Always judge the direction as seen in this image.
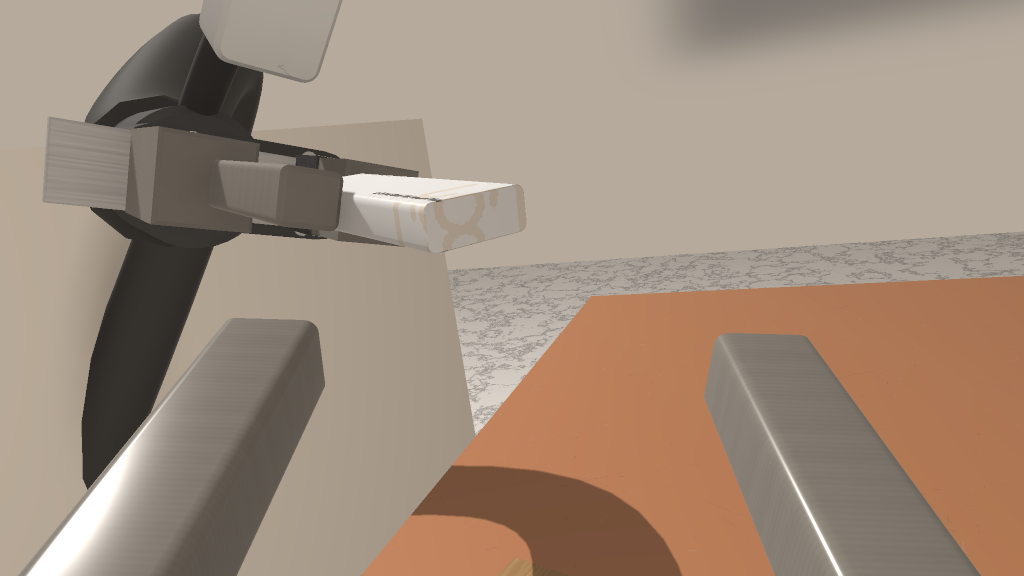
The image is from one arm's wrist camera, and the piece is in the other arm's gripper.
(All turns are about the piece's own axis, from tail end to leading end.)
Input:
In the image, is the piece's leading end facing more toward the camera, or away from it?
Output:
Toward

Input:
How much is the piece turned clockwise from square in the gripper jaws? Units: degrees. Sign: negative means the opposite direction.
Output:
-17.1

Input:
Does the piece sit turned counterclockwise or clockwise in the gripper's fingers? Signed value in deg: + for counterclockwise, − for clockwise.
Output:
+17.1
